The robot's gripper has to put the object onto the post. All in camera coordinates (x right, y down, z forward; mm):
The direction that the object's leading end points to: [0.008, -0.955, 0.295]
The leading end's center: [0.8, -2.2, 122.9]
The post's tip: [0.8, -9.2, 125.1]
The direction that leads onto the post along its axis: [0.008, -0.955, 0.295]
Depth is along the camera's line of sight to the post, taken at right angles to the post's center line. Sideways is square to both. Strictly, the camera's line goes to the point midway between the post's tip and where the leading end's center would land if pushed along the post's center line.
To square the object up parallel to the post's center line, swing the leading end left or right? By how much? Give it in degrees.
0 degrees
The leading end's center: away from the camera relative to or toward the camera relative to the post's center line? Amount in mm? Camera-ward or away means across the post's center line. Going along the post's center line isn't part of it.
0.0 mm
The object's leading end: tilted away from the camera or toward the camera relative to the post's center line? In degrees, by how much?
0 degrees
